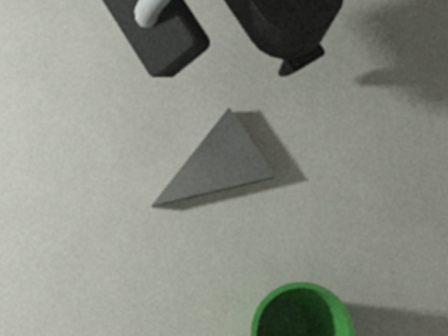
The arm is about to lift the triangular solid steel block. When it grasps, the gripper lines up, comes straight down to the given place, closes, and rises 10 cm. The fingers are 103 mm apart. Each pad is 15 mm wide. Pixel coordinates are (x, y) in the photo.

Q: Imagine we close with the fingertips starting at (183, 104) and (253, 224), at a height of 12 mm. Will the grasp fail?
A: No.
